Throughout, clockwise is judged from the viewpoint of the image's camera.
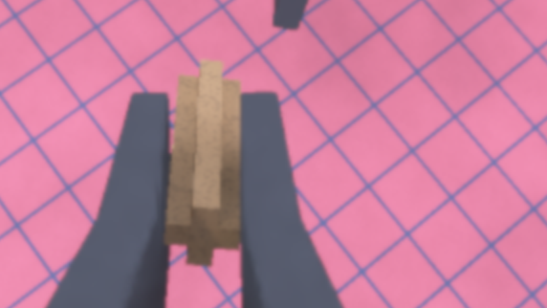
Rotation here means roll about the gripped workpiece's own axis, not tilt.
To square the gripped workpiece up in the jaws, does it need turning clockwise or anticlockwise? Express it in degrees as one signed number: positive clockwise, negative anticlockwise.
-7
